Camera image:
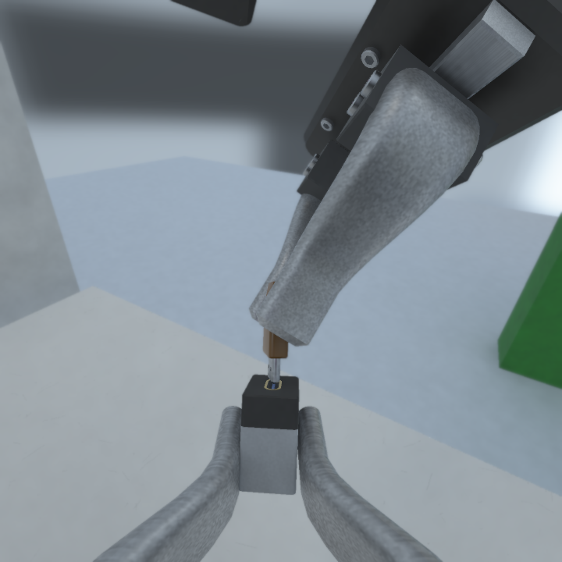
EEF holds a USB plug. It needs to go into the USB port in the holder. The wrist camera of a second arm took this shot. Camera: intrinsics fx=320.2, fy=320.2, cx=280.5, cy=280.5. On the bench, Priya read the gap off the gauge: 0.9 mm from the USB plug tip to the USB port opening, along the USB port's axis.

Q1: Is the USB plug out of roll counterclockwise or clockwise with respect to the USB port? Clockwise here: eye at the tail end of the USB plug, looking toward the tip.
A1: counterclockwise
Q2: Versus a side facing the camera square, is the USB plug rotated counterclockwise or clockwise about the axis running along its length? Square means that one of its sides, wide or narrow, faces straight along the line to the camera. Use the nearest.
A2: counterclockwise
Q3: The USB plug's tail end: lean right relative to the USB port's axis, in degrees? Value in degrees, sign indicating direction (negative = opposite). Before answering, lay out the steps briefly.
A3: Tip at x=273, y=379
10 mm back along its center line: x=274, y=344
If it were straight, that would be at x=274, y=344
The difference has a component of 0.1 px right
At about 3.45 px/mm, that's 0.1 / 3.45 = 0.0 mm
Its tail end leans asin(0.0 / 10) = 0° that way
=> 0
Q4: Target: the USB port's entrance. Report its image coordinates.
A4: x=273, y=384
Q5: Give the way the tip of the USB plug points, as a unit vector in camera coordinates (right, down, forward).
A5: [-0.04, 1.00, -0.07]
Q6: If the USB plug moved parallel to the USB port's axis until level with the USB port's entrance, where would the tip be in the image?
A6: x=273, y=382
